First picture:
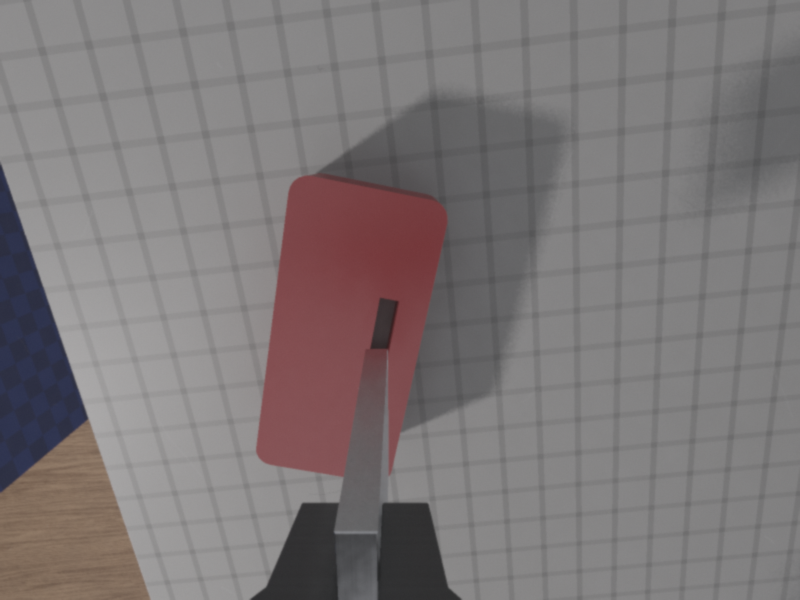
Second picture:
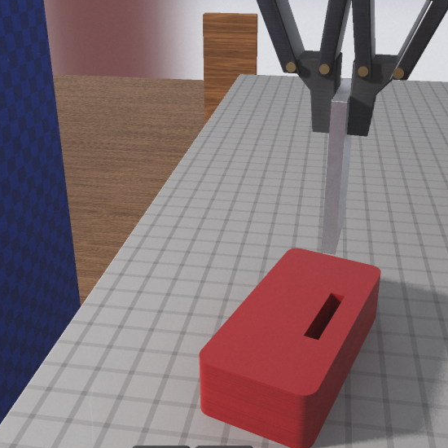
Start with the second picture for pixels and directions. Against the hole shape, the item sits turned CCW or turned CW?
CCW
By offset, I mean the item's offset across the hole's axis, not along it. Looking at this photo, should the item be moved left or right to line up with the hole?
It should be moved left.
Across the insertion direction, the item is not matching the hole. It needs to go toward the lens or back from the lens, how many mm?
Back from the lens, 0.7 mm.
